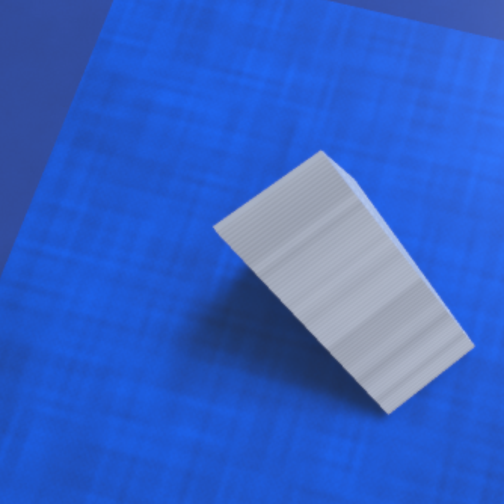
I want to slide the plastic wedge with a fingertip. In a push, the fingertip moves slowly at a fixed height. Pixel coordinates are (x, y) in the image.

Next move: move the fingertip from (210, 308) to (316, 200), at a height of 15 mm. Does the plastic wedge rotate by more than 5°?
Yes.
